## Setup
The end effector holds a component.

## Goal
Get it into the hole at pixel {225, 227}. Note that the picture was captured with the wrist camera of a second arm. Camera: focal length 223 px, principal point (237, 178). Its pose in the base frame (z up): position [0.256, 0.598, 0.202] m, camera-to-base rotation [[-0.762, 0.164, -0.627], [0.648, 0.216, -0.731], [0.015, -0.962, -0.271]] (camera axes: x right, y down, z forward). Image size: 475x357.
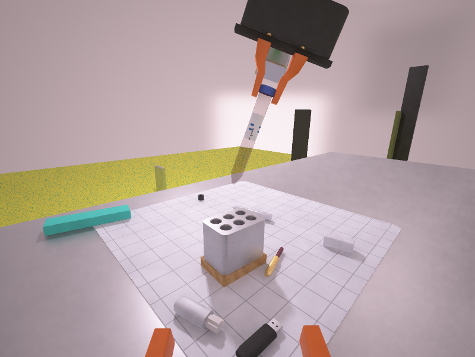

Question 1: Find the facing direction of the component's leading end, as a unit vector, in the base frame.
[0.22, -0.23, -0.95]

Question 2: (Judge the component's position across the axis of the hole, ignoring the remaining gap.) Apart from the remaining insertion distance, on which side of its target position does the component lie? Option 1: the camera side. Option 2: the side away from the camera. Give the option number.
1

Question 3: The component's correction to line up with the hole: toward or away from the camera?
Away

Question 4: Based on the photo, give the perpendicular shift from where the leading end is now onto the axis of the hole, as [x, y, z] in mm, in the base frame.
[1.2, -12.4, 0.0]

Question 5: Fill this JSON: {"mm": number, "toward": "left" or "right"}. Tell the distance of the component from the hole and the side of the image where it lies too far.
{"mm": 8.6, "toward": "right"}

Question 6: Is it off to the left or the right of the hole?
right

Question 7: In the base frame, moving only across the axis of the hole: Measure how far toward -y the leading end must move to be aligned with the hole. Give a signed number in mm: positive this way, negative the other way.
12.4

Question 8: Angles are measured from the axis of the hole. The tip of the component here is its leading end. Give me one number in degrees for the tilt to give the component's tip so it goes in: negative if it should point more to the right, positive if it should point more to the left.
-18°

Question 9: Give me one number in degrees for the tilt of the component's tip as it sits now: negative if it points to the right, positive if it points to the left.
+18°

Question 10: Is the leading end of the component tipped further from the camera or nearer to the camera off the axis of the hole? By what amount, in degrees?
2 deg further

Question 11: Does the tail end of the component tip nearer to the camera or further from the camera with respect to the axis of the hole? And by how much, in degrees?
2 deg nearer

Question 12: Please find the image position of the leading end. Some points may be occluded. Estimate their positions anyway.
(233, 183)

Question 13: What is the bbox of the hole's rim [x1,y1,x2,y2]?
[220, 224, 231, 230]

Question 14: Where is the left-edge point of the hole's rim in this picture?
(220, 227)

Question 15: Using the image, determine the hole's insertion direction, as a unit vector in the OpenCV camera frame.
[-0.02, 0.96, 0.27]

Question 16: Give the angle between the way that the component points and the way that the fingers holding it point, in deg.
0

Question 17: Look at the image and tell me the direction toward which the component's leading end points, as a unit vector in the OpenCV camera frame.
[-0.33, 0.90, 0.28]

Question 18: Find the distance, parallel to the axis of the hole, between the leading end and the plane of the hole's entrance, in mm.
61.8 mm

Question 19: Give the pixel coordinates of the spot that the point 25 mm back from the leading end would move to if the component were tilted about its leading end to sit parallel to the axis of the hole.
(233, 163)

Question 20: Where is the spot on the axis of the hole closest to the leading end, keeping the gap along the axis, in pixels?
(226, 181)

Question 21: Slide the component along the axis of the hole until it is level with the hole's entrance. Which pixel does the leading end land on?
(232, 230)
